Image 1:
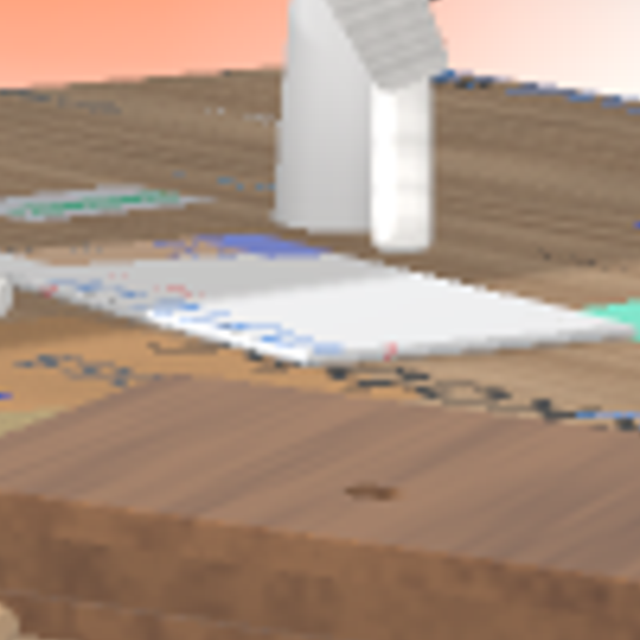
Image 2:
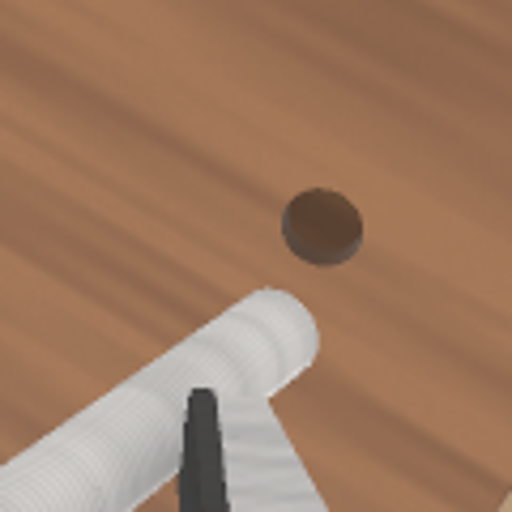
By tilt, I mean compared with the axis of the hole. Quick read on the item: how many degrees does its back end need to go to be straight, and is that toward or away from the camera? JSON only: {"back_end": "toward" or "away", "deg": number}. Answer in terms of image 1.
{"back_end": "toward", "deg": 18}
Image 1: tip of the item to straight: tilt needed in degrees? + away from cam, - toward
+18°
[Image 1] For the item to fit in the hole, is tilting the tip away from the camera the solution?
Yes
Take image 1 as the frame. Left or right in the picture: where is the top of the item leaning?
Left
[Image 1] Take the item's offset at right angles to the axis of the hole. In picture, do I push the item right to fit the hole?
No
